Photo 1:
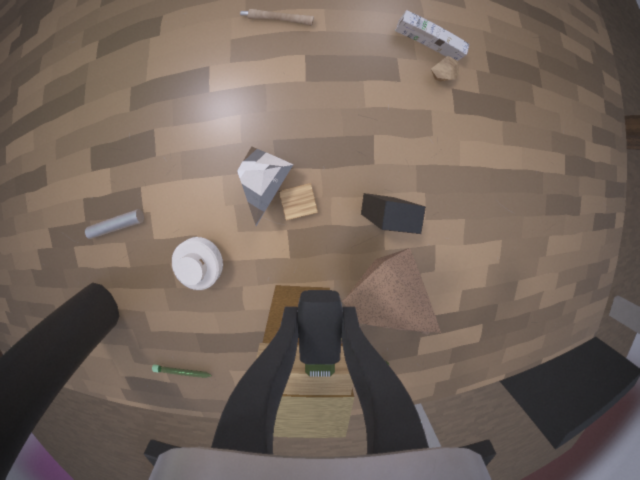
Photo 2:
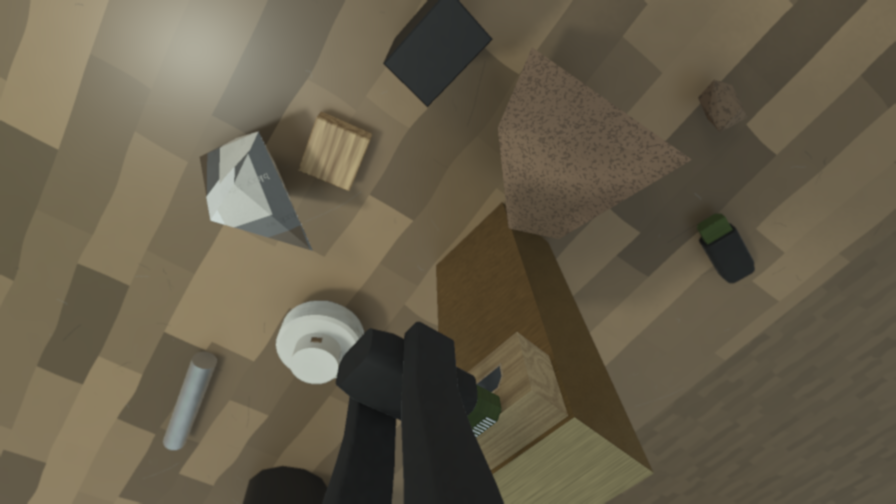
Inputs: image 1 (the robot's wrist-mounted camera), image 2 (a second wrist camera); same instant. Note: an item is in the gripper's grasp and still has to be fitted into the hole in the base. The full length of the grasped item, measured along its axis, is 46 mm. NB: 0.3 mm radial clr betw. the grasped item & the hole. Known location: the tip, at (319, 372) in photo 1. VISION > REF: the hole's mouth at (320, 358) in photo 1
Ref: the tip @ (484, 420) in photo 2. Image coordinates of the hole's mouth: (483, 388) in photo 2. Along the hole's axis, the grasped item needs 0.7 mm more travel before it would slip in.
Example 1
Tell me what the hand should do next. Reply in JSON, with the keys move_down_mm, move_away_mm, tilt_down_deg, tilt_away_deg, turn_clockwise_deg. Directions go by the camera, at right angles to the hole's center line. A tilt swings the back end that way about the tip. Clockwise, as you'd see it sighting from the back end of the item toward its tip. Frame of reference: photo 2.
{"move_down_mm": -8.0, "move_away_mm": 10.0, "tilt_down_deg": -5, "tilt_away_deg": 0, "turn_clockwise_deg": -3}
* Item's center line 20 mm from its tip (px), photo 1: (319, 342)
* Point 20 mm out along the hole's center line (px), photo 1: (322, 328)
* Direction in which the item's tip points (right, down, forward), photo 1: [0.00, 0.96, 0.29]
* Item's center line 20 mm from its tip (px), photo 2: (431, 394)
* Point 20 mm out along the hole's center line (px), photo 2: (437, 357)
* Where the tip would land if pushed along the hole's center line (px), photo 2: (486, 421)
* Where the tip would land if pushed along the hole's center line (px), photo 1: (319, 372)

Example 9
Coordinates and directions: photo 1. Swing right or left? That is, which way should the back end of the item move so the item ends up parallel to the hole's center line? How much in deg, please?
4° right

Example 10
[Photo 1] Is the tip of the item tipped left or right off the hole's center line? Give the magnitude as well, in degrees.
4° right

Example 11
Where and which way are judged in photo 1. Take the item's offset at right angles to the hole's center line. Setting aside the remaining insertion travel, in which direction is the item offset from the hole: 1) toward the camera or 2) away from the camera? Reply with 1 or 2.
1
